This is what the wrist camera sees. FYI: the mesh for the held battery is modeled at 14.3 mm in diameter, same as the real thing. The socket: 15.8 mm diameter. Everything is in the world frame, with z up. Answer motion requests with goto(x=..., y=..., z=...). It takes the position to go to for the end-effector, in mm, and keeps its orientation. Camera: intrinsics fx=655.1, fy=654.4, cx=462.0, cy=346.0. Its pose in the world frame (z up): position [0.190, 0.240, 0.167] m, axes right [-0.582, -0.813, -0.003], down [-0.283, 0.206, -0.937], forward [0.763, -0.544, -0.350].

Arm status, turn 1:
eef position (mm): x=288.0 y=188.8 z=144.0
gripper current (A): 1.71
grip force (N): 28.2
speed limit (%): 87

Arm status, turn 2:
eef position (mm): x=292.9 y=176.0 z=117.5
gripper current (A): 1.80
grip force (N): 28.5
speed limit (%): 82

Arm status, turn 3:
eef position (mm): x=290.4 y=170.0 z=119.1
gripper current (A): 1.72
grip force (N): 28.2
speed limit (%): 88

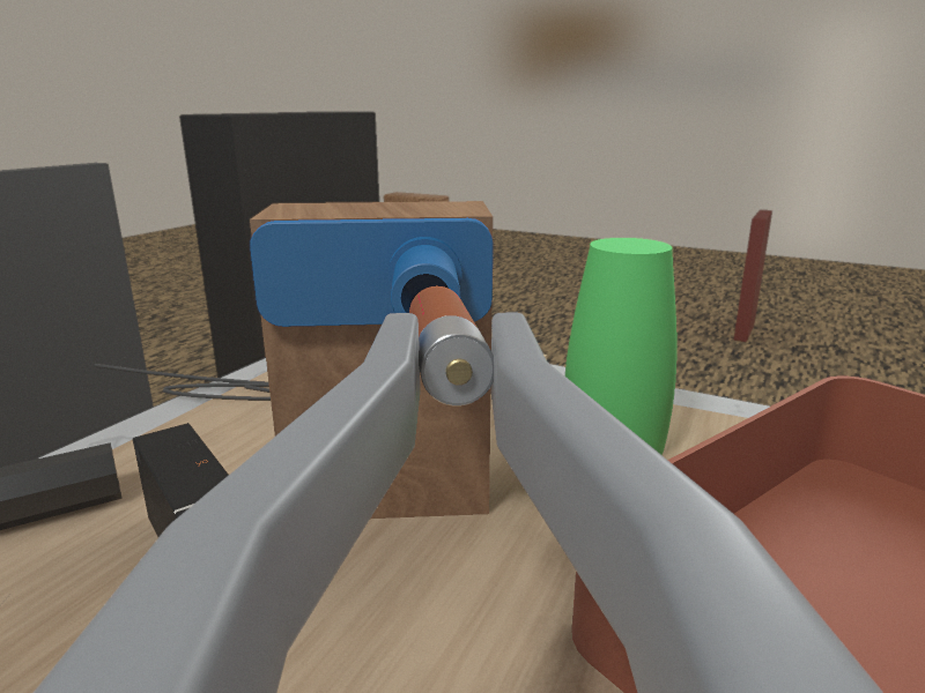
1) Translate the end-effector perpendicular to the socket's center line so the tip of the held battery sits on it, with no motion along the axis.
goto(x=291.8, y=172.2, z=112.4)
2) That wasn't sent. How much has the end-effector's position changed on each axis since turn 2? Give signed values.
x=-2.5 y=-6.0 z=1.6
